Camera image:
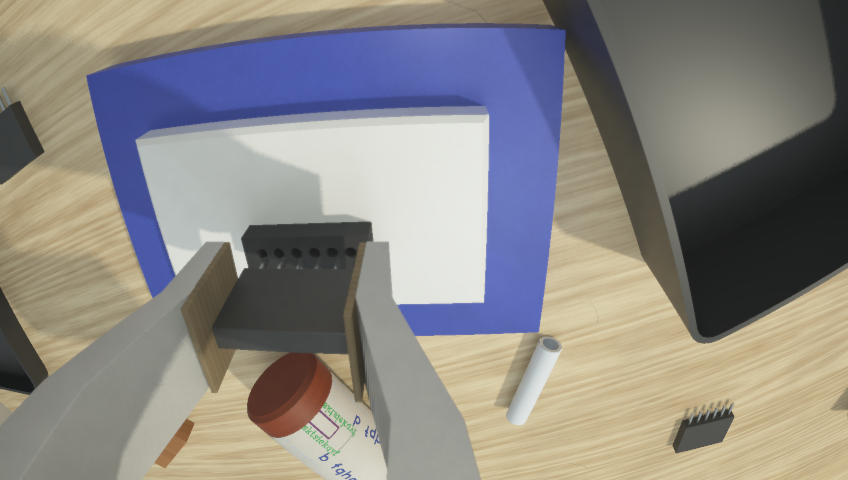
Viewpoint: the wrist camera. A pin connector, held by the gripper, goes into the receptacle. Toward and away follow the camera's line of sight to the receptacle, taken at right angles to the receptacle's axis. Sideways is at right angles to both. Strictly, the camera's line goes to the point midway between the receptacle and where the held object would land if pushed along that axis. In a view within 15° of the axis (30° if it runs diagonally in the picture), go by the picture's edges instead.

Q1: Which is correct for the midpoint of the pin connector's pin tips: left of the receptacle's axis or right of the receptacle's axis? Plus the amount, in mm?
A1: Right, 2.1 mm
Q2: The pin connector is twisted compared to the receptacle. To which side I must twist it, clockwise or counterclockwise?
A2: Counterclockwise
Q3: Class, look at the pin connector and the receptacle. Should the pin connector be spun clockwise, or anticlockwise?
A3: anticlockwise
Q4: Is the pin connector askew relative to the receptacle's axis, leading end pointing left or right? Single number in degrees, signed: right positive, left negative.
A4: -1
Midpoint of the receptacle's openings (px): (305,253)
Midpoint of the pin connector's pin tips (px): (310,260)
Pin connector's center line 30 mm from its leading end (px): (284,333)
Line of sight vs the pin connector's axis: 34°
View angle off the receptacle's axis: 35°
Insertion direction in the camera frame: [0.02, -0.50, 0.86]
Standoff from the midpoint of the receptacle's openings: 2.4 mm
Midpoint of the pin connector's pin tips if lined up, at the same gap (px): (303,258)
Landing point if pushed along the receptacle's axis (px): (312,255)
